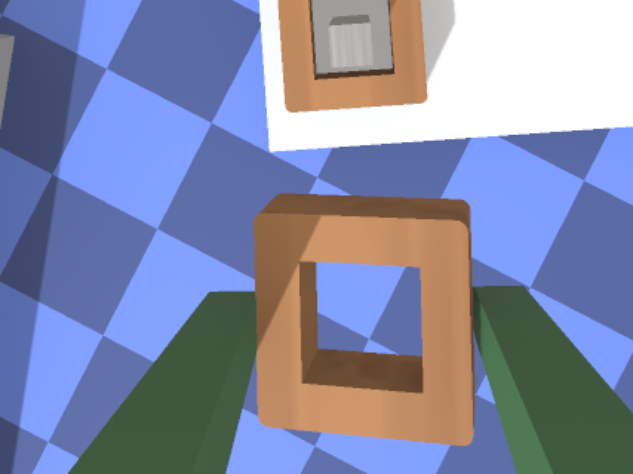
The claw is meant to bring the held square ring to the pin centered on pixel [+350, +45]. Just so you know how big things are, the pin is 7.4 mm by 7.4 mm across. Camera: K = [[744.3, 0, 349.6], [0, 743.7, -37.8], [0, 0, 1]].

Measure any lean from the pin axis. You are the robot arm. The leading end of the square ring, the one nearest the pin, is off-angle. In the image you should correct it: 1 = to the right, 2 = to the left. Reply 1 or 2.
2

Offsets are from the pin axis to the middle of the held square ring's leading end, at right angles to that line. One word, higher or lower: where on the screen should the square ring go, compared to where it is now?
higher

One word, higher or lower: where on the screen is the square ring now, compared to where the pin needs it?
lower

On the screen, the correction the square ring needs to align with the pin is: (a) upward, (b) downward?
(a) upward

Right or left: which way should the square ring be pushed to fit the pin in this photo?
It should be pushed to the left.

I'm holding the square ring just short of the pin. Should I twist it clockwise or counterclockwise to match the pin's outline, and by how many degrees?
Counterclockwise, 3 degrees.

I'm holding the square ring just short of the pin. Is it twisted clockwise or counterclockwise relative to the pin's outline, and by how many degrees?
Clockwise, 3 degrees.
